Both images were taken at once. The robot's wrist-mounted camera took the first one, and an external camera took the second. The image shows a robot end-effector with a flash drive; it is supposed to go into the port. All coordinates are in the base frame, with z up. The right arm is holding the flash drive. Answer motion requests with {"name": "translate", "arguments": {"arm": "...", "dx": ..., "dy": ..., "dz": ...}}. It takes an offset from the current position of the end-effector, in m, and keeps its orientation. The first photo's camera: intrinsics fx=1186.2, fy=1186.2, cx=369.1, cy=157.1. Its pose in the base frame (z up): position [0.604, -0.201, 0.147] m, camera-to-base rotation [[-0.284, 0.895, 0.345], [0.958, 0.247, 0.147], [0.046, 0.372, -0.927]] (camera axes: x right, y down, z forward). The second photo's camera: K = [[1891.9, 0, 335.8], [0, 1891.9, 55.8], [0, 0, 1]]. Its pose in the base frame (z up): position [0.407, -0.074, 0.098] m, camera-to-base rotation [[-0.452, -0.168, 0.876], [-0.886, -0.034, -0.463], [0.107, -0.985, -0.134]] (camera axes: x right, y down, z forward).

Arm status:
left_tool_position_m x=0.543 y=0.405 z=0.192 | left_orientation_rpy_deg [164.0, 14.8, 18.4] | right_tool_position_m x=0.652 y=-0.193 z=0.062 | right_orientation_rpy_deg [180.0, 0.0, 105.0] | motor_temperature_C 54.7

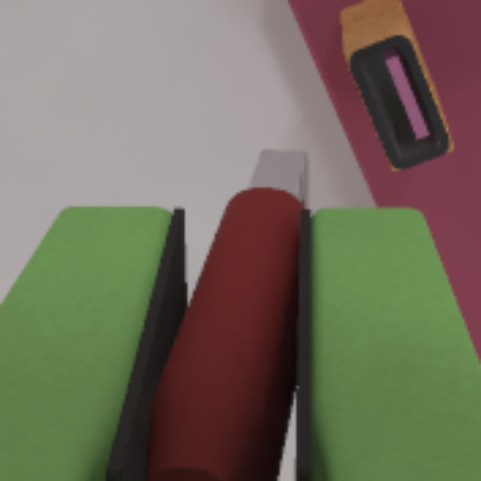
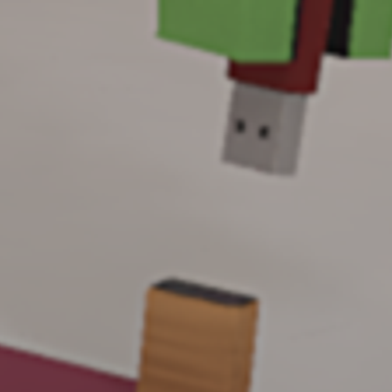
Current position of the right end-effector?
x=0.652 y=-0.193 z=0.062

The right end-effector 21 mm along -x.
{"name": "translate", "arguments": {"arm": "right", "dx": -0.021, "dy": 0.000, "dz": 0.000}}
